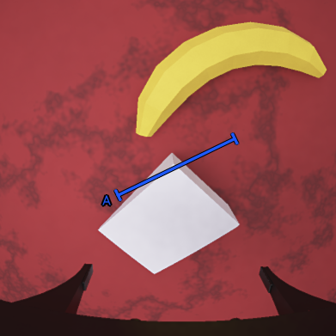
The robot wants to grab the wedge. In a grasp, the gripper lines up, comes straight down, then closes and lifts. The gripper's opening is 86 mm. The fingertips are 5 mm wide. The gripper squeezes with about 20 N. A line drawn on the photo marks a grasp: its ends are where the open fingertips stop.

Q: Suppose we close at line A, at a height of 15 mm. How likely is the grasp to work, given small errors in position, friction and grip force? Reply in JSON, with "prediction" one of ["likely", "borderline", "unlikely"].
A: {"prediction": "unlikely"}
